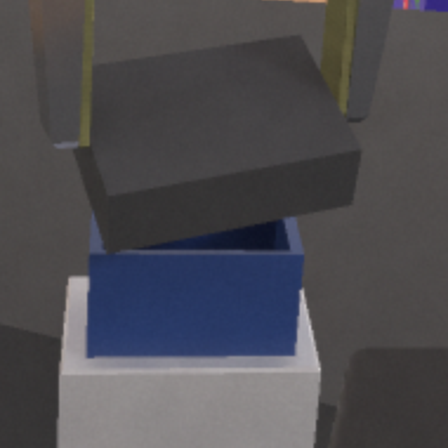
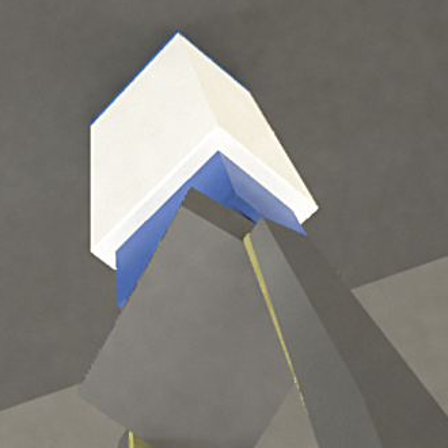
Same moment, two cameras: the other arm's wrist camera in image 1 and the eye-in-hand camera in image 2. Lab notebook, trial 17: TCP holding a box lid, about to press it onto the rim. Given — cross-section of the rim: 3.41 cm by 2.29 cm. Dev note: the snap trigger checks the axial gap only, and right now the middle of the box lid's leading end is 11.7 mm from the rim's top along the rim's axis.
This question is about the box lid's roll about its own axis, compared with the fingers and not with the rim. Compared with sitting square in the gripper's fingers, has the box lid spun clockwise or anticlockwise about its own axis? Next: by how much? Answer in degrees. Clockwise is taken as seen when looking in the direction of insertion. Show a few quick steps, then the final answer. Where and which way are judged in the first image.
Across its leading end, its midline runs from (84, 189) to (321, 146)
Square in the fingers, that would run from (84, 187) to (321, 147)
So it's rolled about 1° anticlockwise
=> 1° anticlockwise
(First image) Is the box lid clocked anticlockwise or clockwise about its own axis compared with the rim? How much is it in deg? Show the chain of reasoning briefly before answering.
Across its leading end, its midline runs from (84, 189) to (321, 146)
Matched to the rim, that would run from (81, 165) to (328, 168)
So it's rolled about 15° anticlockwise
=> 15° anticlockwise
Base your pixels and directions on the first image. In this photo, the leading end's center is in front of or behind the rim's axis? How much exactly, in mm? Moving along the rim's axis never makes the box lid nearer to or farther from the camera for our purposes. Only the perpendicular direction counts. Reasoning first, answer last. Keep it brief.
The first image: leading end at (207, 166), rim at (195, 221)
The second image: leading end at (209, 317), rim at (217, 284)
Let g be the gap along the axis, d the offset away from the first image's camera, and s the offset to the right in the first image
s ≈ 1.3 mm
In the first image it looks 8.8 mm out along the axis: 0.89 g + 0.45 d = 8.8
In the second image it looks -3.0 mm across the axis (right is positive): 0.49 d - 0.87 s = -3.0
Solving: g = 11.8 mm, d = -3.8 mm
=> 3.8 mm in front
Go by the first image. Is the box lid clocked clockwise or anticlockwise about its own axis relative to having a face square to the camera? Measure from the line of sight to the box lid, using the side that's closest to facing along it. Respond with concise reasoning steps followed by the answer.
Across its leading end, its midline runs from (84, 189) to (321, 146)
Square to the camera, that would run from (82, 157) to (328, 175)
So it's rolled about 20° anticlockwise
=> Anticlockwise
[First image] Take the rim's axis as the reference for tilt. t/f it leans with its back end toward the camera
true
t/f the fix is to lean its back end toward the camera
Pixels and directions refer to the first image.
false
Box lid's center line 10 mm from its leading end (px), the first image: (210, 121)
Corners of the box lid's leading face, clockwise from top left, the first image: (65, 128), (292, 90), (351, 206), (106, 255)
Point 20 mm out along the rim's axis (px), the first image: (202, 110)
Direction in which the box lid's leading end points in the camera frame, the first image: [-0.14, 0.78, 0.62]
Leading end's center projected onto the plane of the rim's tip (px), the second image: (199, 277)
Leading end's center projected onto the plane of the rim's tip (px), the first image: (202, 231)
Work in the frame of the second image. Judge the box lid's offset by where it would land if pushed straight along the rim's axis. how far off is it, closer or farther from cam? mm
closer, 2.5 mm
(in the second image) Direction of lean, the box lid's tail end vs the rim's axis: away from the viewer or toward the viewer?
Toward
